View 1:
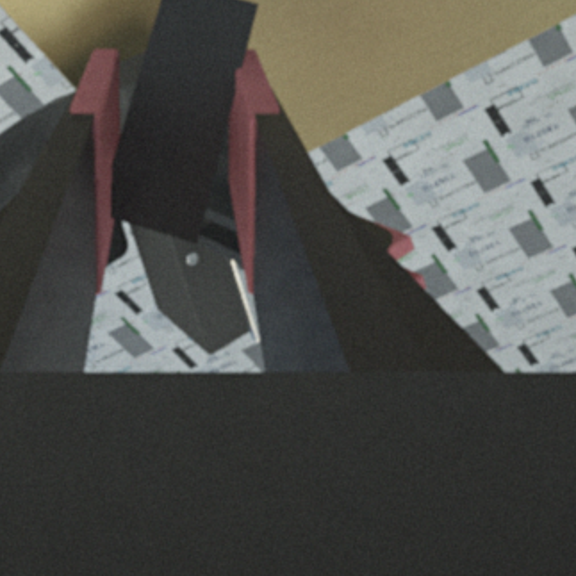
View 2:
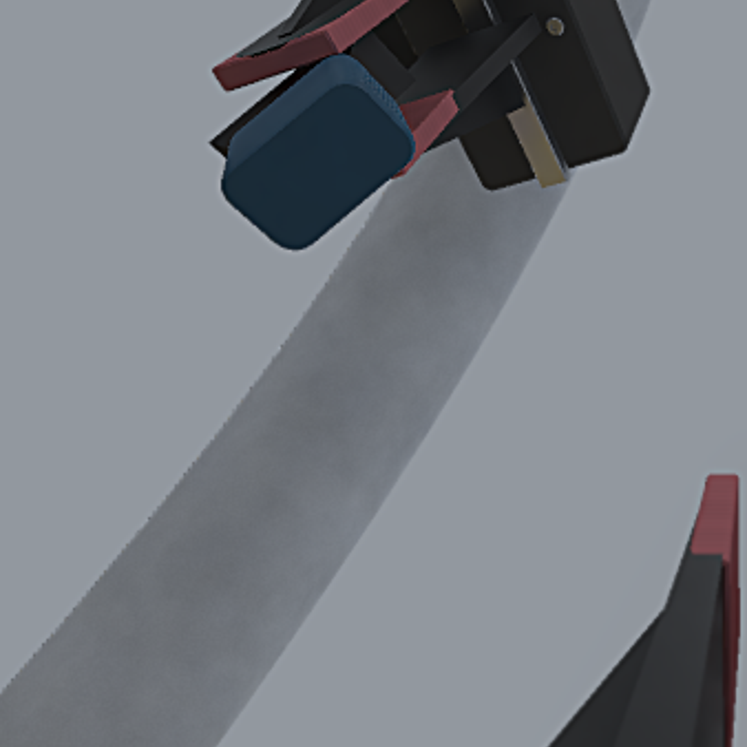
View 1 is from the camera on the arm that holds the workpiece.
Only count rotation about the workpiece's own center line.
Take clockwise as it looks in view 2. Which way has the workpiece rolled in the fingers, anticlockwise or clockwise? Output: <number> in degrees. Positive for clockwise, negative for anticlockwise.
-16

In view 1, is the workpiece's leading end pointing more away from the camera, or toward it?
away

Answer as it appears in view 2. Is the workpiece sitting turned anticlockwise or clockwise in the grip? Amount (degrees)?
16 degrees anticlockwise
